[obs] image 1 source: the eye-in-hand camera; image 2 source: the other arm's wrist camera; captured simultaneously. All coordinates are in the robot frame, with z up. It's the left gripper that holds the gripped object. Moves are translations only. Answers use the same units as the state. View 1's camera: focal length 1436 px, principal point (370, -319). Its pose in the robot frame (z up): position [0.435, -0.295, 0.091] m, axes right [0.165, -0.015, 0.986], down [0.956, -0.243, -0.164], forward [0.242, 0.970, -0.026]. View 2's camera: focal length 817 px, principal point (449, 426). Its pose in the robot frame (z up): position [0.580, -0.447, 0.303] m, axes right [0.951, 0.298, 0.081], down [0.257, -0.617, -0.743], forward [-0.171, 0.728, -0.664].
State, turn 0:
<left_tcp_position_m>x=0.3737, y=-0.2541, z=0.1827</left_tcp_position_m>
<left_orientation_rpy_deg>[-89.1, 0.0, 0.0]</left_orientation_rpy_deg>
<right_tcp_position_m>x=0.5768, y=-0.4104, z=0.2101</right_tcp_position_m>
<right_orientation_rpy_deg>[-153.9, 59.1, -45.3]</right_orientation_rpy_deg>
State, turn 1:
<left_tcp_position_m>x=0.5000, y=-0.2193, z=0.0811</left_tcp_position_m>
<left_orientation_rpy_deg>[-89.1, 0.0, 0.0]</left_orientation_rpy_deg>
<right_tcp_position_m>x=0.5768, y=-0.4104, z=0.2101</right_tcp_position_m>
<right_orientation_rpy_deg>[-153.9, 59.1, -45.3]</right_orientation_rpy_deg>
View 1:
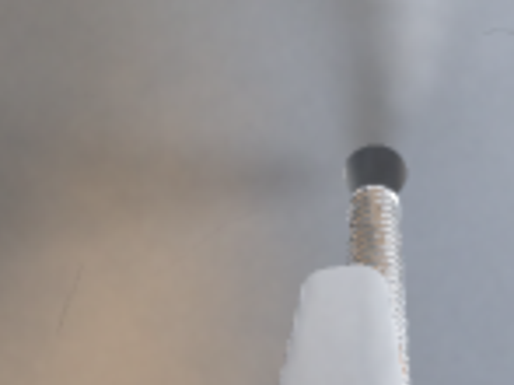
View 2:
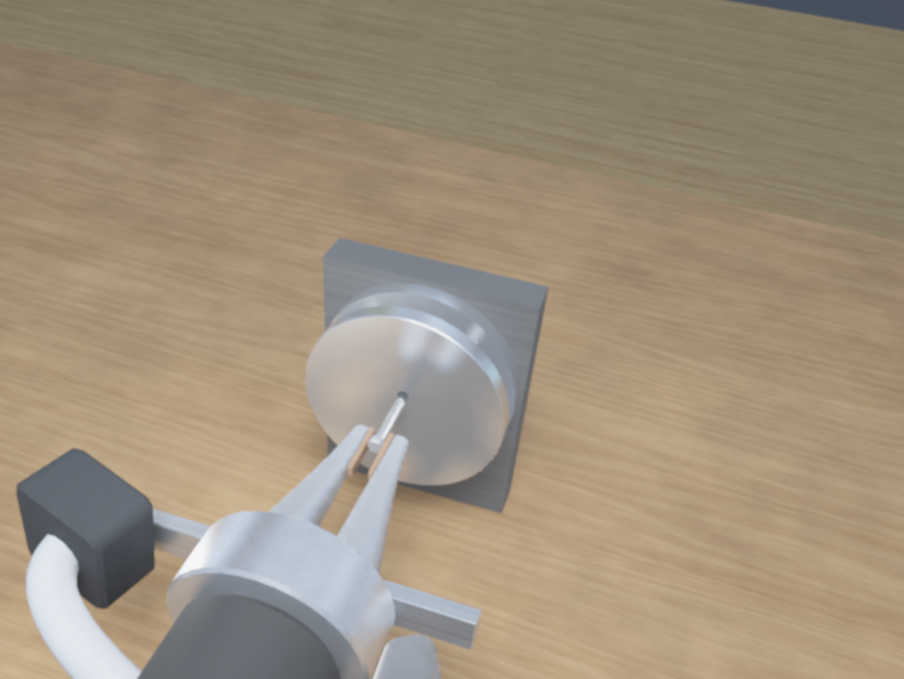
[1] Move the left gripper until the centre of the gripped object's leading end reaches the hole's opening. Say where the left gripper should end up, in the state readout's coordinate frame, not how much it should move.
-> x=0.4997, y=-0.2155, z=0.0813
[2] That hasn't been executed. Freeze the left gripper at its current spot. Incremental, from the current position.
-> x=0.0000, y=0.0000, z=0.0000
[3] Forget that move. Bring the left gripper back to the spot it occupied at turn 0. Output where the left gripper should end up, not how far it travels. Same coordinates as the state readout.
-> x=0.3737, y=-0.2541, z=0.1827
